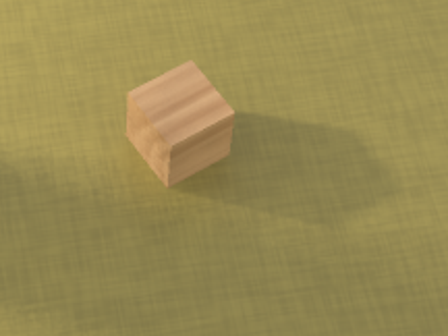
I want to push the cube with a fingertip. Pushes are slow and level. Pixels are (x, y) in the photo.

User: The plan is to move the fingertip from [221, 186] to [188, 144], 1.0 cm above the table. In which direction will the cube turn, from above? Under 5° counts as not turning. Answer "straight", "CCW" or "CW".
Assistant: straight
